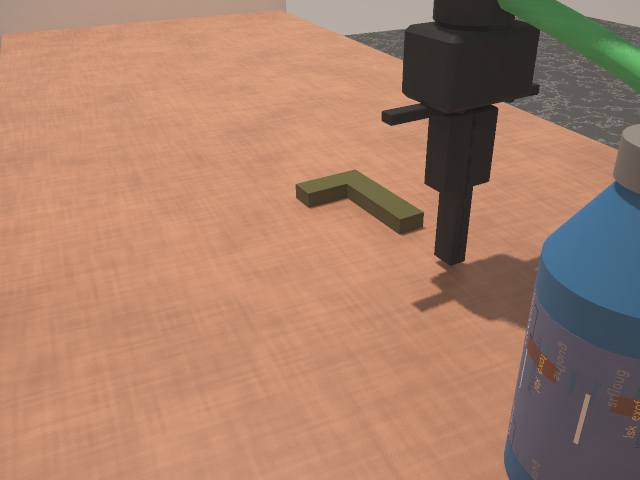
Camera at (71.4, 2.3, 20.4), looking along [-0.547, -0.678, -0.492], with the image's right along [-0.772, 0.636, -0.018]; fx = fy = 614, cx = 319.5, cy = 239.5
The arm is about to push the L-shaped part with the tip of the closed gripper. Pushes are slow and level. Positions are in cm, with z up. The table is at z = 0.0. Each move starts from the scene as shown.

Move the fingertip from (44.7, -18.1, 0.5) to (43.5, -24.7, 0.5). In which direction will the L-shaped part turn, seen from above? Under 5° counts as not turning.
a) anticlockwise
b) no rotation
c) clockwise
b

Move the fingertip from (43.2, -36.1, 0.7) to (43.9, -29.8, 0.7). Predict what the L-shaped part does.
It slides, and turns counterclockwise by about 5° (seen from above).

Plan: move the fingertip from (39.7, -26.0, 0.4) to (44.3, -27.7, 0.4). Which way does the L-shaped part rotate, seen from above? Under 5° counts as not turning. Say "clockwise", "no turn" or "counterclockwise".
clockwise
